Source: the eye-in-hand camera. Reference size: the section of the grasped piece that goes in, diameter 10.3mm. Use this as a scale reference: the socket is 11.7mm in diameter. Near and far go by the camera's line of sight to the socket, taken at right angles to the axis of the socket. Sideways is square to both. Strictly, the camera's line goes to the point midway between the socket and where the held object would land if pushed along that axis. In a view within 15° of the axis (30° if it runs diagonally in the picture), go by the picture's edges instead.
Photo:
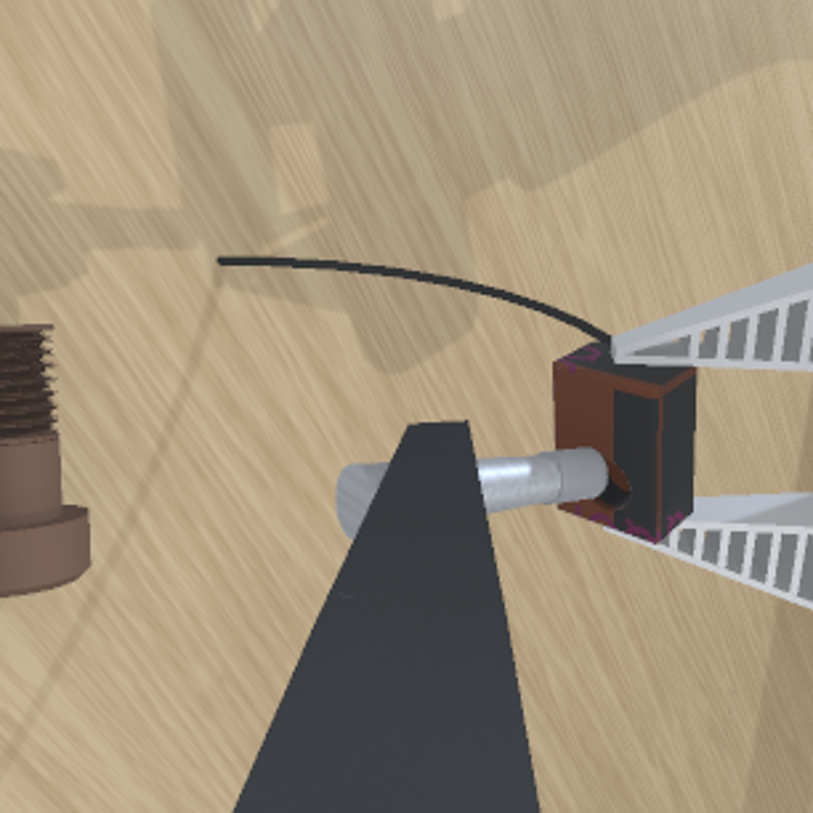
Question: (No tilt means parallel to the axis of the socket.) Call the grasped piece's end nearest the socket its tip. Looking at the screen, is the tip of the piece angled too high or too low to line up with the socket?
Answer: Too low
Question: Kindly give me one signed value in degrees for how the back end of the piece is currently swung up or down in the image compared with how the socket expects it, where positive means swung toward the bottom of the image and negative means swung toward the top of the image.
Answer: -20°
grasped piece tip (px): [590, 472]
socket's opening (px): [604, 485]
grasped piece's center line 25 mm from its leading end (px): [493, 484]
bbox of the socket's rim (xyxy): [581, 459, 628, 511]
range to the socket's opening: 18.6 cm
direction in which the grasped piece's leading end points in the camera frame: [0.77, -0.01, 0.64]
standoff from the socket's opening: 2.4 mm
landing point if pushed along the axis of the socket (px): [597, 467]
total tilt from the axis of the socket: 20°
